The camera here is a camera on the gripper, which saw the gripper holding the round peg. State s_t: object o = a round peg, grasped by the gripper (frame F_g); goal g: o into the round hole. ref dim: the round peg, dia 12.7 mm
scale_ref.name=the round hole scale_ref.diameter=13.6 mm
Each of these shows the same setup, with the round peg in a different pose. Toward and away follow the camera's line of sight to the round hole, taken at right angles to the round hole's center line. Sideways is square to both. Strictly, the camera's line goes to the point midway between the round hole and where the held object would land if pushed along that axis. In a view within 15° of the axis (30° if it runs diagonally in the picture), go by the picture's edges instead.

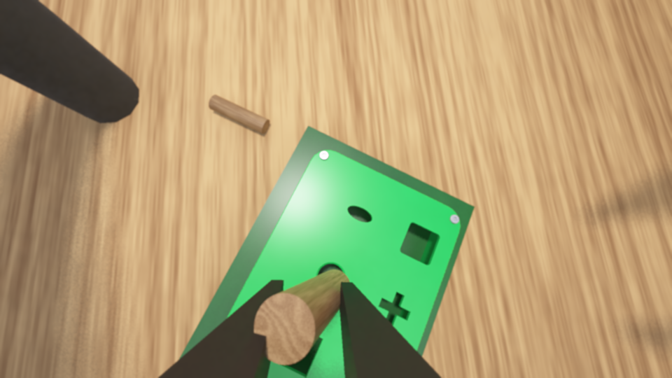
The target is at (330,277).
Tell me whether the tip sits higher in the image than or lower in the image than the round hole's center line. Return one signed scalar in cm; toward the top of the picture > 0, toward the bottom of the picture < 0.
0.15
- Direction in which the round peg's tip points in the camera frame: [0.20, 0.22, 0.96]

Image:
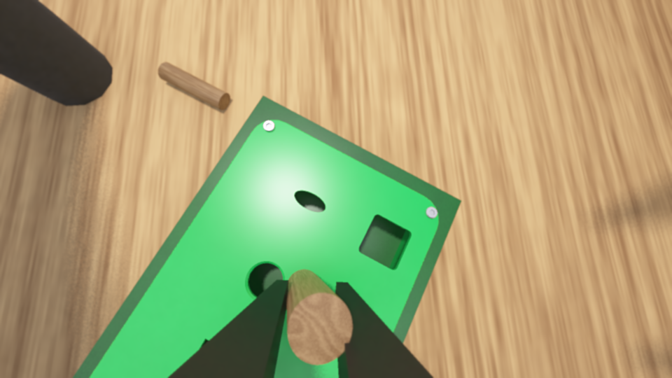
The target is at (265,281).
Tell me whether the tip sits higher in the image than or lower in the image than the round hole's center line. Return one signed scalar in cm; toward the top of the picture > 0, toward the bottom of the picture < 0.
-0.16
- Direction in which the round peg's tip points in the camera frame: [-0.20, 0.22, 0.96]

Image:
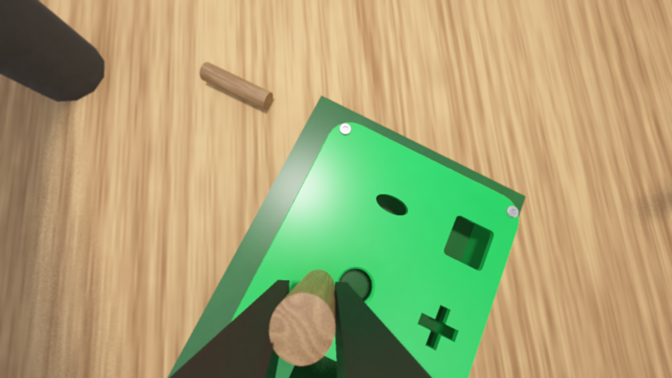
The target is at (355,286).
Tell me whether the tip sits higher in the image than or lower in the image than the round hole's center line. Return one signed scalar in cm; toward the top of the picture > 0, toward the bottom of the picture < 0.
0.05
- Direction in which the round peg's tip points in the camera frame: [-0.01, 0.22, 0.97]

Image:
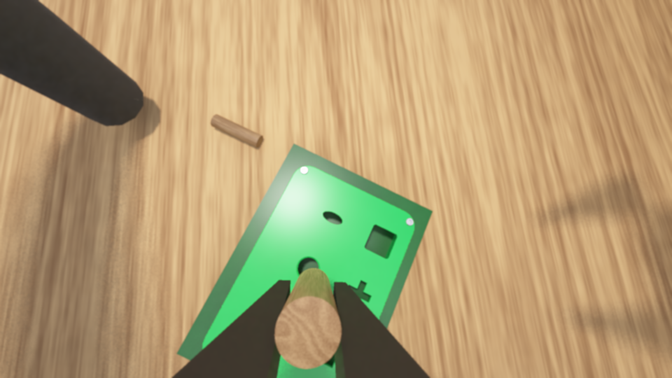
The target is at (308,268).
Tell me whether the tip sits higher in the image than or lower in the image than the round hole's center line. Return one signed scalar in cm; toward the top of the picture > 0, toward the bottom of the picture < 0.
0.16
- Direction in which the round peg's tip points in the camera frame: [-0.07, 0.20, 0.98]

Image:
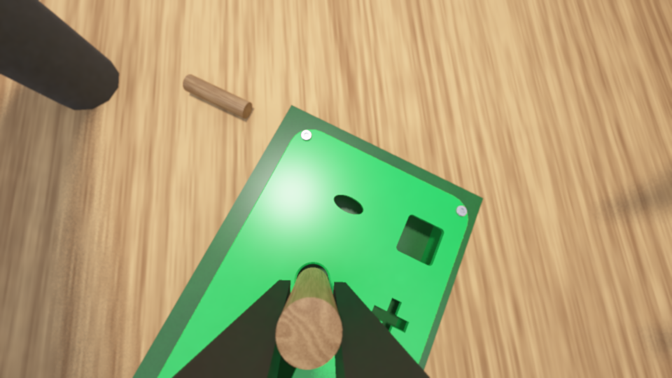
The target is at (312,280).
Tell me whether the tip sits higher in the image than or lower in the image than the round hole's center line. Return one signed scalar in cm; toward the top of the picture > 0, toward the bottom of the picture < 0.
0.00
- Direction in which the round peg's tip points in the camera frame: [-0.08, 0.19, 0.98]

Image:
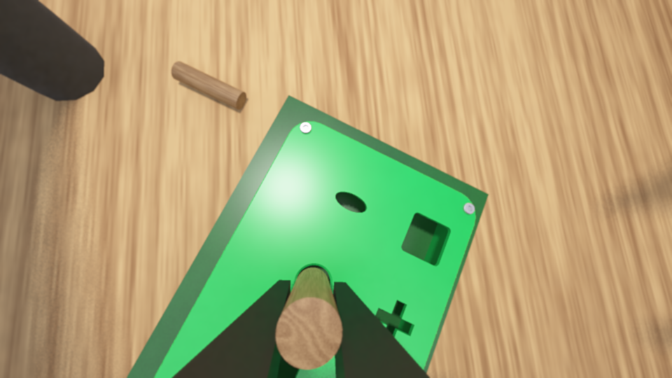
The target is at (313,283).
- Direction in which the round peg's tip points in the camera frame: [-0.08, 0.19, 0.98]

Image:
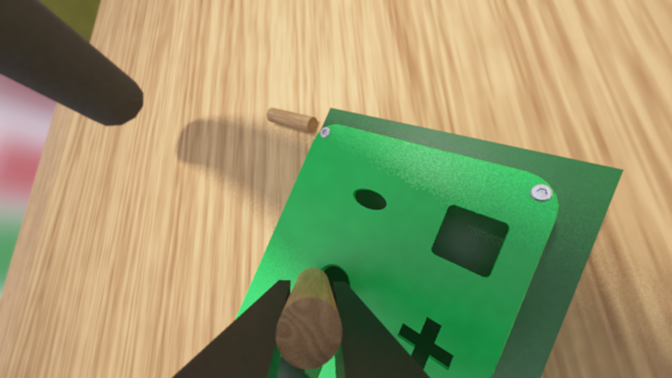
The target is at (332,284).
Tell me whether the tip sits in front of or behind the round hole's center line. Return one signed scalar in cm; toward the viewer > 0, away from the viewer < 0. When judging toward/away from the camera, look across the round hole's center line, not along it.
-0.65
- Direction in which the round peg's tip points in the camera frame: [-0.08, 0.19, 0.98]

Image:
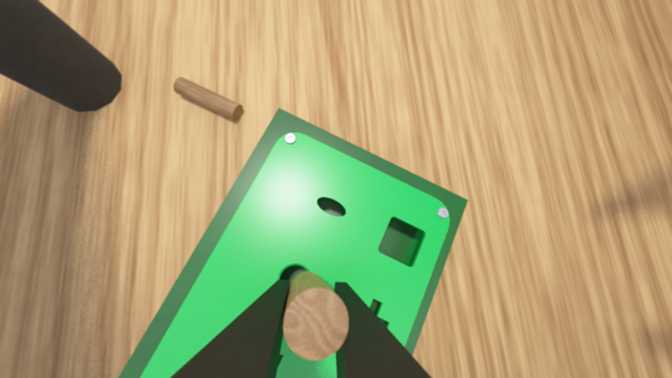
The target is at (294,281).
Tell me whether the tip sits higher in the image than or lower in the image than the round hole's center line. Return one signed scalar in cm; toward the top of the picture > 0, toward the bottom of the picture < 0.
-0.06
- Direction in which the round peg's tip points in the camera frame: [-0.15, 0.25, 0.96]
